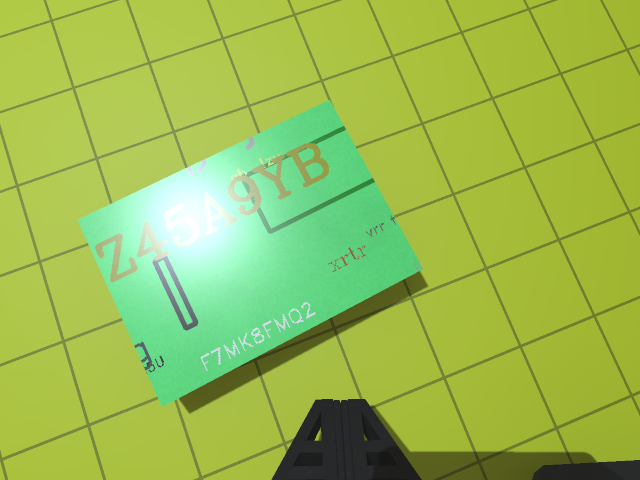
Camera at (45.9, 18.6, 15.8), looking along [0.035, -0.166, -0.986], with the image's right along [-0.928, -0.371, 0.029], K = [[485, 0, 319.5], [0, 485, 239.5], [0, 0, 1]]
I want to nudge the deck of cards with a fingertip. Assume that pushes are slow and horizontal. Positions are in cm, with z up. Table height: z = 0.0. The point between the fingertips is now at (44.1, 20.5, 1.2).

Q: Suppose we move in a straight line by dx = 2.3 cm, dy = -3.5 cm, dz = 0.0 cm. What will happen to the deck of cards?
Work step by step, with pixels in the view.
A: The push goes from (339, 406) to (311, 263).
In the view, it goes mostly up.
The center of mass is at (253, 248).
The push's line passes right of the center of mass.
Pushing up, right of the center of mass, turns it counterclockwise.
Answer: It slides, and turns counterclockwise by about 15° (seen from above).
